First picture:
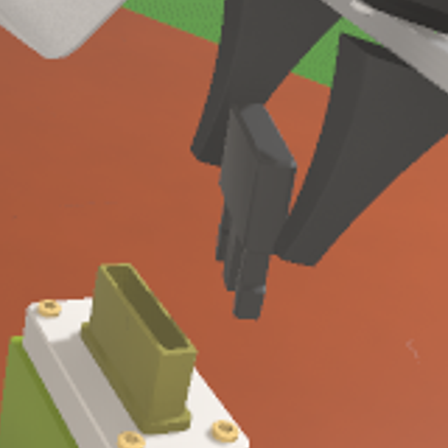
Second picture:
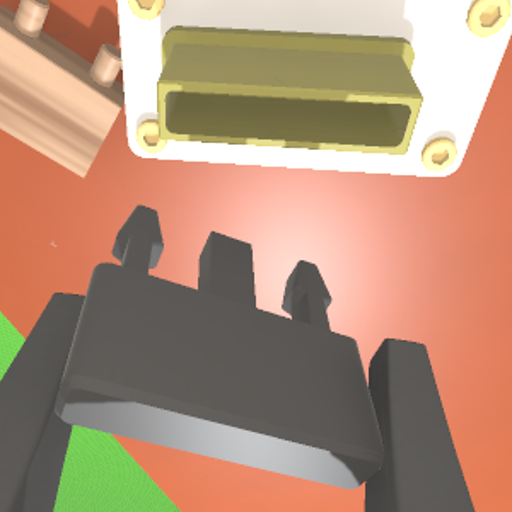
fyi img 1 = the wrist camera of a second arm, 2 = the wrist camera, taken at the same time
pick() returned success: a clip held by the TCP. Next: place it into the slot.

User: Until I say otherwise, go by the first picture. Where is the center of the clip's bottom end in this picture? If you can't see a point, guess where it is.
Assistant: [235, 285]
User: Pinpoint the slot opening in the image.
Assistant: [145, 305]
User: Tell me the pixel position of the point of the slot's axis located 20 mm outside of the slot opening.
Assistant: [158, 234]
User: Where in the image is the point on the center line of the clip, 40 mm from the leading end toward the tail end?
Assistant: [262, 129]
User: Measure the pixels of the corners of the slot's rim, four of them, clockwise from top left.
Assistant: [104, 266], [128, 265], [190, 347], [164, 350]
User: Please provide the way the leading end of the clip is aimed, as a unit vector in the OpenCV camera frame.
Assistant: [-0.06, 0.92, 0.39]
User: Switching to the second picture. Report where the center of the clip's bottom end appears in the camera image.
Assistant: [225, 248]
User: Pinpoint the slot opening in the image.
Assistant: [284, 119]
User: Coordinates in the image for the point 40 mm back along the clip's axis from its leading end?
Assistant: [227, 443]
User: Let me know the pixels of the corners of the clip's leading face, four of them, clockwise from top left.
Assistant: [137, 203], [318, 265], [303, 288], [127, 231]
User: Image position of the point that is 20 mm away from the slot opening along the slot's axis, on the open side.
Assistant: [286, 181]
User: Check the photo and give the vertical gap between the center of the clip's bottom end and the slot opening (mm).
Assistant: 8.7 mm
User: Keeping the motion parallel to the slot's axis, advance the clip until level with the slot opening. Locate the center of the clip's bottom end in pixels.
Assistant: [228, 221]
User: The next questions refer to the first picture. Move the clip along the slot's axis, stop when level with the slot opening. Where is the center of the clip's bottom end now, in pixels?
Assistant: [229, 316]
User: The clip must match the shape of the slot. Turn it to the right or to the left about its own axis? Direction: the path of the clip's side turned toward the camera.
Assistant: Right
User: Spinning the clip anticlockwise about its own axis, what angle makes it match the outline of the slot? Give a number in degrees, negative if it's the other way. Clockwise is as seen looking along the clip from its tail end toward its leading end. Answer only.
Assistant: 19
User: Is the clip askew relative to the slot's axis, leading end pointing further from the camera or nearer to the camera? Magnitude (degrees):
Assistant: Nearer, 3°
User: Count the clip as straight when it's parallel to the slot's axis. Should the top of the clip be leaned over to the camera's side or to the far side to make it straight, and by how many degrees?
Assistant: To the camera's side, 3 degrees.
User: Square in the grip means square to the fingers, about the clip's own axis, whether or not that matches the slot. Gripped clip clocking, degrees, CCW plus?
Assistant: -17°
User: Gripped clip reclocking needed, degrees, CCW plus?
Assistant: +17°
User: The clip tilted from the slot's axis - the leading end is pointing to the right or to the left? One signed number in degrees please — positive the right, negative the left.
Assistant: 2
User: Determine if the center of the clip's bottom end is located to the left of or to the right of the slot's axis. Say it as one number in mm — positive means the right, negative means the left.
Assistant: 20.3
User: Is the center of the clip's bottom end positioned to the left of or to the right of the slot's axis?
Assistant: Right
